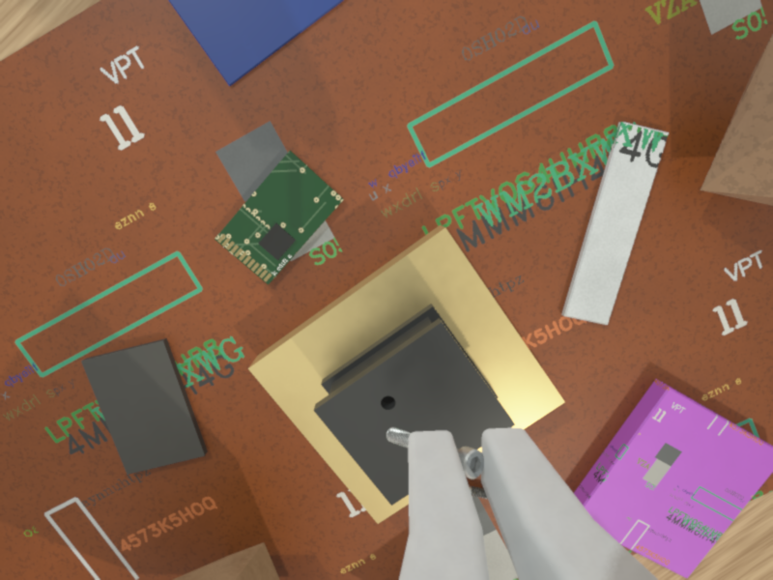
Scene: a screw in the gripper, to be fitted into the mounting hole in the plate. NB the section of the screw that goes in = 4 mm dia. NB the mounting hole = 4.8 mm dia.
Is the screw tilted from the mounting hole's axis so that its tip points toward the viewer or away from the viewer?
away
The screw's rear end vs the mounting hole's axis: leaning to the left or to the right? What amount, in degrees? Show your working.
Tip at [392, 434]
30 mm back along its center line: [466, 461]
If it were straight, that would be at [397, 506]
The difference has a component of 72.9 px to the right
At about 4.59 px/mm, that's 72.9 / 4.59 = 15.9 mm
Its rear end leans asin(15.9 / 30) = 32° that way, so its tip points to the left
Answer: 32 deg right
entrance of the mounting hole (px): [388, 402]
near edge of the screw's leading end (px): [390, 427]
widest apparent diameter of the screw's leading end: 15 px
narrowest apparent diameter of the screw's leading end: 12 px
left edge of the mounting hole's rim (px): [380, 403]
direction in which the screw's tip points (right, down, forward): [-0.54, 0.07, 0.84]
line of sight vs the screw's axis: 35 deg
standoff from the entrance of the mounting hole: 19.7 mm
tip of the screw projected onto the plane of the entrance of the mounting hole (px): [389, 402]
